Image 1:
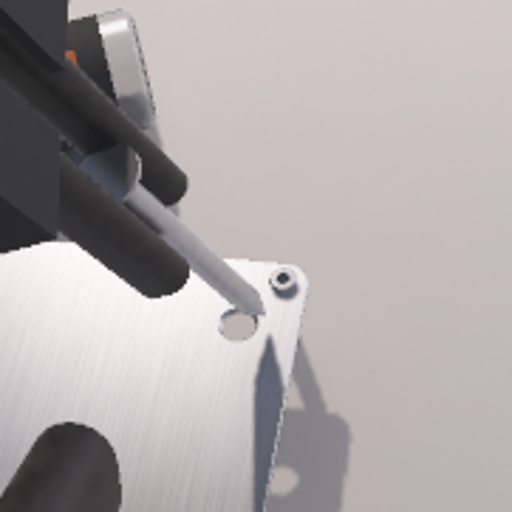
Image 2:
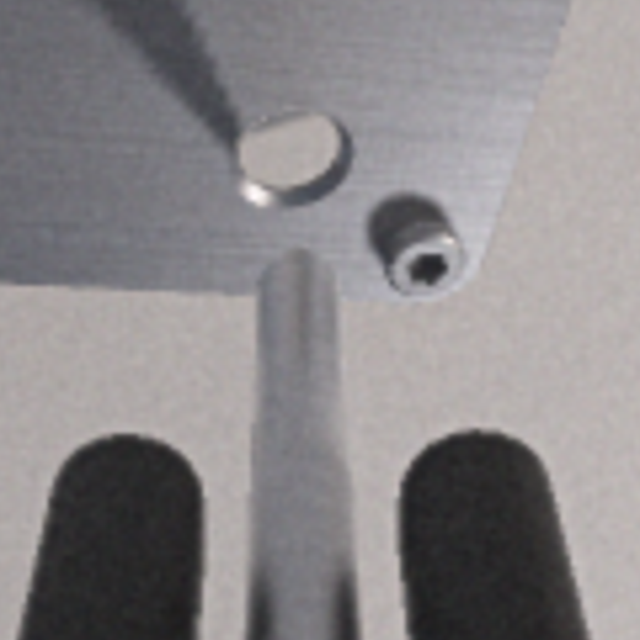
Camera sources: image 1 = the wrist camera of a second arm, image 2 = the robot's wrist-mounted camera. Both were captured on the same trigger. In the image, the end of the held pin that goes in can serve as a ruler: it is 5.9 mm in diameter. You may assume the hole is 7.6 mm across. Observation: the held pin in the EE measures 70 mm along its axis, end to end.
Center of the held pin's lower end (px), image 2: [298, 247]
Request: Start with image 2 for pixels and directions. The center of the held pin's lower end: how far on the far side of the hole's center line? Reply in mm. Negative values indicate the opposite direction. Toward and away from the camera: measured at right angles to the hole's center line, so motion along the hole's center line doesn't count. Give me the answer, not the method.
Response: 6.0
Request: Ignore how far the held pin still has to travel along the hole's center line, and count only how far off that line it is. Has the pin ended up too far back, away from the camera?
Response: Yes
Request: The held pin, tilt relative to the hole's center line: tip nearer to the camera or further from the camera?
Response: Further
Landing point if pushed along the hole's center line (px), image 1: [265, 322]
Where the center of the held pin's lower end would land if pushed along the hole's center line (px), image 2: [292, 224]
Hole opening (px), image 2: [292, 159]
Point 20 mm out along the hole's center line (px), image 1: [228, 273]
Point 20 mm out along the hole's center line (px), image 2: [342, 337]
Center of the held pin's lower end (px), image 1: [264, 315]
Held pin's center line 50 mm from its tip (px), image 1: [159, 223]
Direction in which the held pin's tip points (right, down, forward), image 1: [0.26, 0.31, 0.91]
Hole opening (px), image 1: [238, 324]
